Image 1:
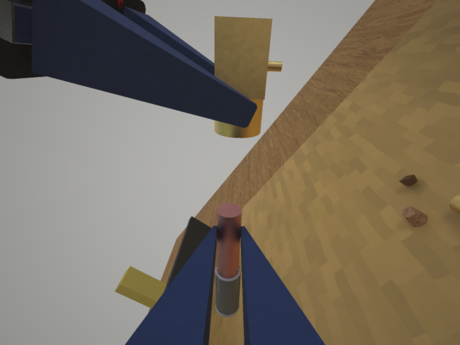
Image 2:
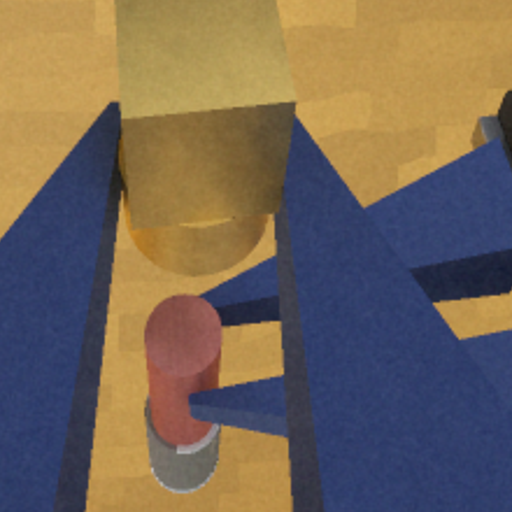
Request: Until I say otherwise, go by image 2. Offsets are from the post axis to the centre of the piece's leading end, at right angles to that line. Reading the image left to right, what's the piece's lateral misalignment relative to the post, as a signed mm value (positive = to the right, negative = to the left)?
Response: +2.5 mm

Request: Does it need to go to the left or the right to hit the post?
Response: left

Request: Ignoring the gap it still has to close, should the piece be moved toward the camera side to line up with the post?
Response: Yes

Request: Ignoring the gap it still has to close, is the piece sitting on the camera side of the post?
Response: No
